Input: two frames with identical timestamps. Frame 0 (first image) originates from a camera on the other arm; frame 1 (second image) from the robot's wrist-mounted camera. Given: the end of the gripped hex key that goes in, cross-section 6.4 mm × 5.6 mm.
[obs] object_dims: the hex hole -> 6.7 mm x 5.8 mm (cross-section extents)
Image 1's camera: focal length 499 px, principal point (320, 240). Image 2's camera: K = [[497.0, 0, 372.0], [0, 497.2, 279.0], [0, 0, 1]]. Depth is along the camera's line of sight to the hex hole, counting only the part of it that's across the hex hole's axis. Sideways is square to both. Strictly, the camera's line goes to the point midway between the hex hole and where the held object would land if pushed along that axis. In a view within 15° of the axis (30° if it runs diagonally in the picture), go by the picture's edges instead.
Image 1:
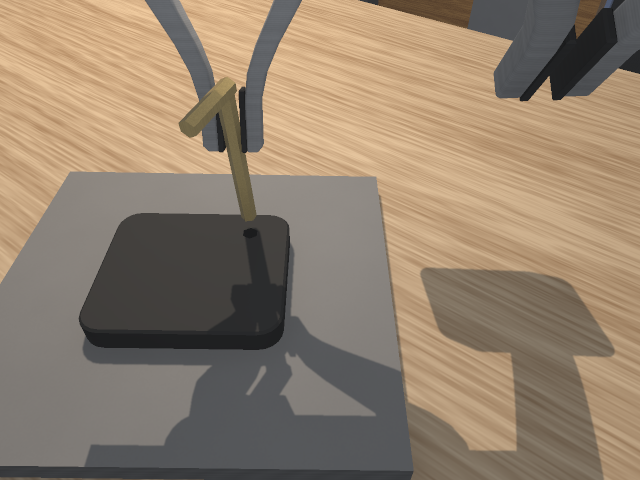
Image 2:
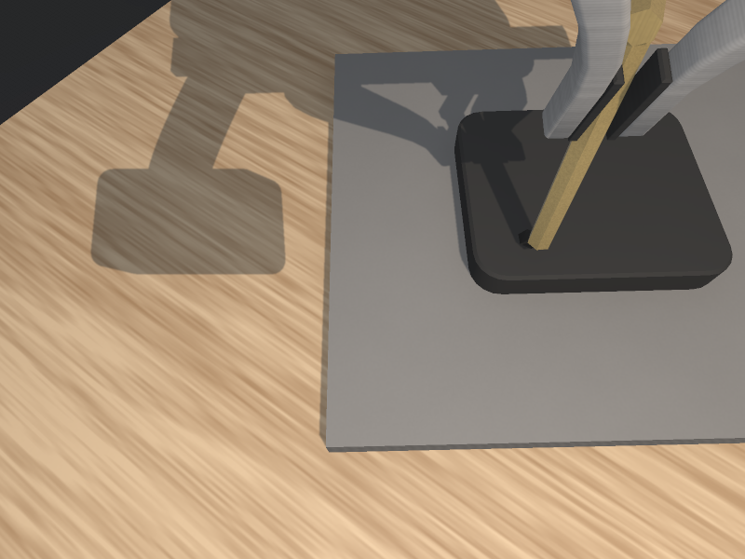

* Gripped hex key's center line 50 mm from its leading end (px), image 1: (229, 118)
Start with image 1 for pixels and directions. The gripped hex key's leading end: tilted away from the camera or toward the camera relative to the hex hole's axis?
Away
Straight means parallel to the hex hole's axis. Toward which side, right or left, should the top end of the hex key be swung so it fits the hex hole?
right
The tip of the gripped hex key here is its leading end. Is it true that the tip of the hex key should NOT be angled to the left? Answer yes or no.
no
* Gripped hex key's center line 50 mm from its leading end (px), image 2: (615, 77)
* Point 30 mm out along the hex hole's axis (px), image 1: (243, 175)
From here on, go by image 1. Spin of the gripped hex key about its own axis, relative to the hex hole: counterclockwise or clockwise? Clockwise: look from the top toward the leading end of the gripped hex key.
Clockwise
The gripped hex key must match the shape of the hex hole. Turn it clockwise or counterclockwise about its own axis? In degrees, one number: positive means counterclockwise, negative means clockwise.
+23
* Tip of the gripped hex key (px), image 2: (538, 242)
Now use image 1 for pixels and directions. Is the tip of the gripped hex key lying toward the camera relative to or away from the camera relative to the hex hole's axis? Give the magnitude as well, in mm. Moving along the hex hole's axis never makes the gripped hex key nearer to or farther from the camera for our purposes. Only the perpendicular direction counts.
Away, 4.5 mm
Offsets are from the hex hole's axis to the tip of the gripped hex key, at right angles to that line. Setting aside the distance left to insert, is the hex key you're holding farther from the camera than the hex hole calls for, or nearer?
Farther
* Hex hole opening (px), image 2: (529, 238)
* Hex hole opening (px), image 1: (250, 233)
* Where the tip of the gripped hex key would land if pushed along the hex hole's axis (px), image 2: (533, 252)
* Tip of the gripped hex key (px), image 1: (249, 216)
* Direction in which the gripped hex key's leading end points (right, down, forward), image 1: [0.02, 0.63, 0.77]
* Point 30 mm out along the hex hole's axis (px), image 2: (562, 170)
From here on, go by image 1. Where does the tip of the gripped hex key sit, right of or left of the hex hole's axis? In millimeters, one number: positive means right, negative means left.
+0.3
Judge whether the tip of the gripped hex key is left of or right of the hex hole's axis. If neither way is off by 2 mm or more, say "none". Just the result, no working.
none
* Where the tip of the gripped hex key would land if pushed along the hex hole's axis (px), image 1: (250, 226)
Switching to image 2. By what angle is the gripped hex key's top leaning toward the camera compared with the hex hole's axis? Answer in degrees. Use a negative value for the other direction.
-7
